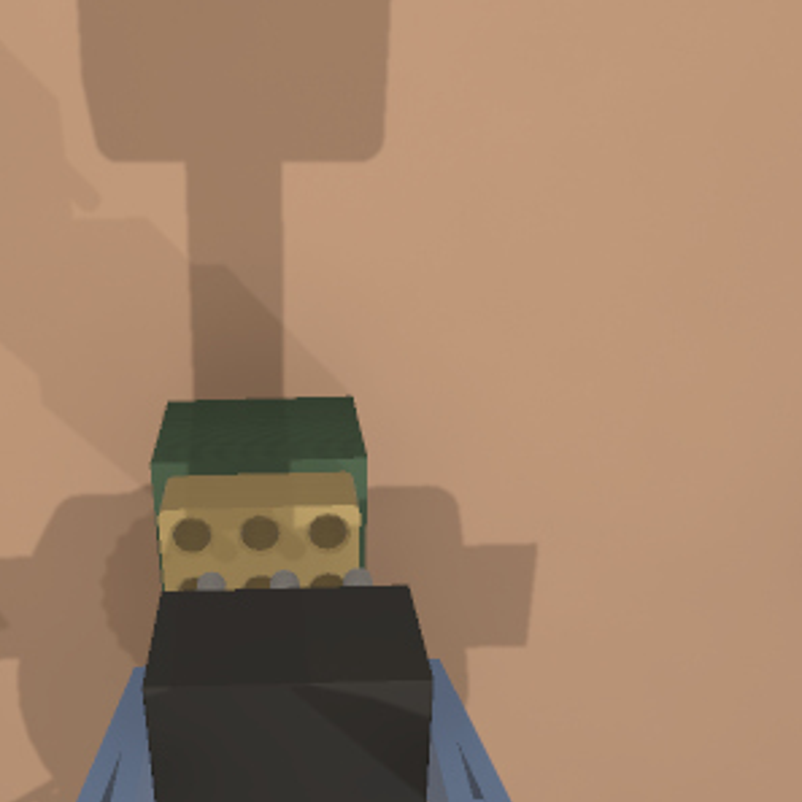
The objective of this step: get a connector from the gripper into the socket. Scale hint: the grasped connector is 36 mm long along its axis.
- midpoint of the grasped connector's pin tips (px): (285, 613)
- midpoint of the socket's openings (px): (260, 565)
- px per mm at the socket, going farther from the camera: 4.8
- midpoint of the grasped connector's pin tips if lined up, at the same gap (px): (260, 604)
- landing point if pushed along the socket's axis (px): (284, 573)
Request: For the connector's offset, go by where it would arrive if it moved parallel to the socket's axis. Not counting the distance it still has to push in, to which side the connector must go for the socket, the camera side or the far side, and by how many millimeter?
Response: To the camera side, 1.8 mm.
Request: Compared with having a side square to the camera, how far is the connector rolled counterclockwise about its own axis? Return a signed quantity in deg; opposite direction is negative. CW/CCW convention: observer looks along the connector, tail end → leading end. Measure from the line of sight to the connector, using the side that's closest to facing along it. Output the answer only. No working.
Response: 0
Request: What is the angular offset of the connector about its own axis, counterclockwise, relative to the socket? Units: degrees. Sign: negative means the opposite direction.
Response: 0
